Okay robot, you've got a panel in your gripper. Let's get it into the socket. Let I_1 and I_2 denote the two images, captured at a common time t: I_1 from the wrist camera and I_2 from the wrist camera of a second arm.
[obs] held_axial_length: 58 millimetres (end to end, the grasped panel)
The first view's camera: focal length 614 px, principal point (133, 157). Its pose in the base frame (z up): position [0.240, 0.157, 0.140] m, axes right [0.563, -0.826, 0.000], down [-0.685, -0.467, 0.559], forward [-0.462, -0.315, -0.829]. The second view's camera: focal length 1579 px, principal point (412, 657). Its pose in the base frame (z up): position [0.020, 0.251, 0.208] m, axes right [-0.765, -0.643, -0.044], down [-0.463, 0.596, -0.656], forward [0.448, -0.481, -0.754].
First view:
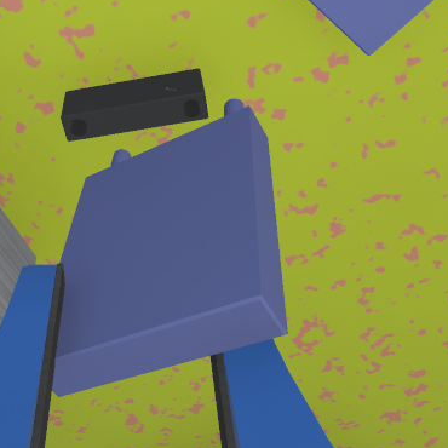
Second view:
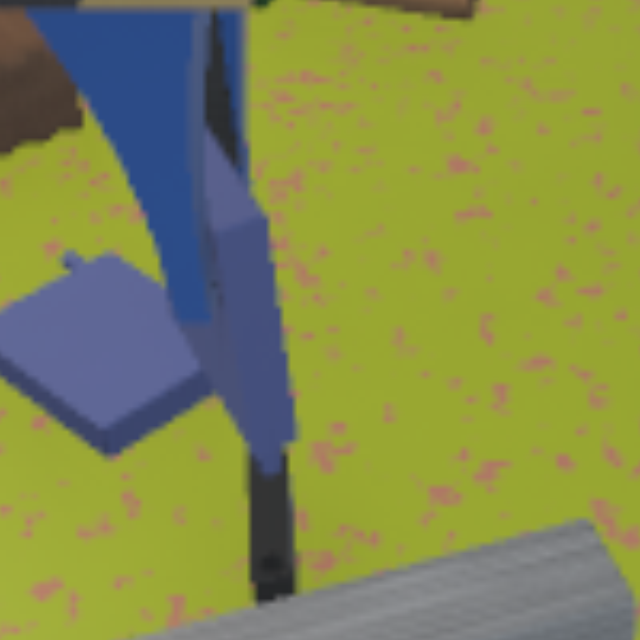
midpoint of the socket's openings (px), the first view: (134, 118)
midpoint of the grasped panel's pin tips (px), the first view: (176, 131)
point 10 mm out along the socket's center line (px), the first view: (134, 140)
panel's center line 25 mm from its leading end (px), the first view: (167, 205)
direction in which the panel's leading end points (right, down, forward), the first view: [0.12, -0.57, 0.81]
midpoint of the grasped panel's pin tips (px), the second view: (240, 416)
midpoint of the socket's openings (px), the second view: (268, 510)
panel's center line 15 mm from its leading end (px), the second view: (229, 355)
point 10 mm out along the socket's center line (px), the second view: (262, 468)
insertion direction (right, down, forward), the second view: [0.04, 0.66, 0.75]
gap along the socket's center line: 14.0 mm
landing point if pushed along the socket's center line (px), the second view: (250, 475)
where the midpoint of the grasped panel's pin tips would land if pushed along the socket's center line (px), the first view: (172, 100)
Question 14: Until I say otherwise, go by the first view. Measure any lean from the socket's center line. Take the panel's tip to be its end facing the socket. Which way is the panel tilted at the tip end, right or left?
Right
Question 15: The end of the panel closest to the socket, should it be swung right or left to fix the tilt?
It should be swung left.
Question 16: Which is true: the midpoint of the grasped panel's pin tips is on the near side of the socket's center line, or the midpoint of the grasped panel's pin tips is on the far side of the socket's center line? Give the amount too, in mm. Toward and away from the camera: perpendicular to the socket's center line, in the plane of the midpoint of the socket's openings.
4.3 mm to the near side
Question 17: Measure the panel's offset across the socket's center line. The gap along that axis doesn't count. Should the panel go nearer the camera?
No
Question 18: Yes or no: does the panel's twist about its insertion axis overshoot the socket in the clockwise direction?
No
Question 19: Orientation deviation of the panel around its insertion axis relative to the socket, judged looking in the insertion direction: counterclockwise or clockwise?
counterclockwise
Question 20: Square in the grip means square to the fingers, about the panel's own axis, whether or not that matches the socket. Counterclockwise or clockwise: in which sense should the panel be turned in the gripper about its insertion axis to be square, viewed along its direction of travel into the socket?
Clockwise
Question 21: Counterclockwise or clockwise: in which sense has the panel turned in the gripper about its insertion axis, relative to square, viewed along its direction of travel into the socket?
Counterclockwise
